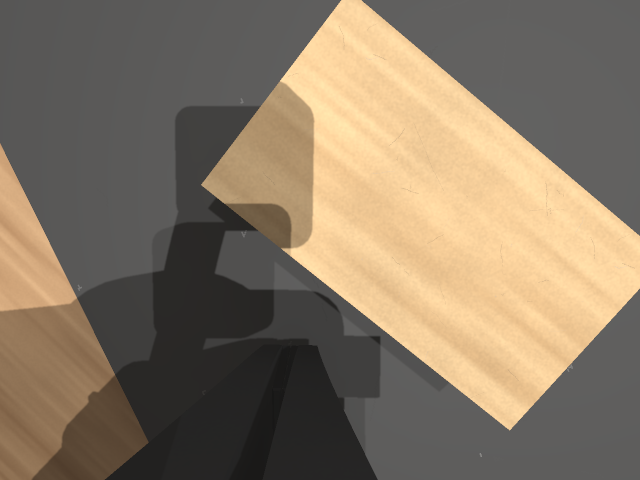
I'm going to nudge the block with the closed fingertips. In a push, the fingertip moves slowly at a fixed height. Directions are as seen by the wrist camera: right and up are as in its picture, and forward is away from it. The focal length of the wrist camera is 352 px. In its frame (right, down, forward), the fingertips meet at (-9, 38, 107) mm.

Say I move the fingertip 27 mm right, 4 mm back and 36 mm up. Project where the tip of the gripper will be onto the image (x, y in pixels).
(382, 249)

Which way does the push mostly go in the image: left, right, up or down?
up

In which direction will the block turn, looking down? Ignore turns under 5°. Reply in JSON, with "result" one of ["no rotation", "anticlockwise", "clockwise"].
{"result": "no rotation"}

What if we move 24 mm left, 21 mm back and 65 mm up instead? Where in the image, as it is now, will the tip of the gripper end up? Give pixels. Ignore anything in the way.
(185, 129)
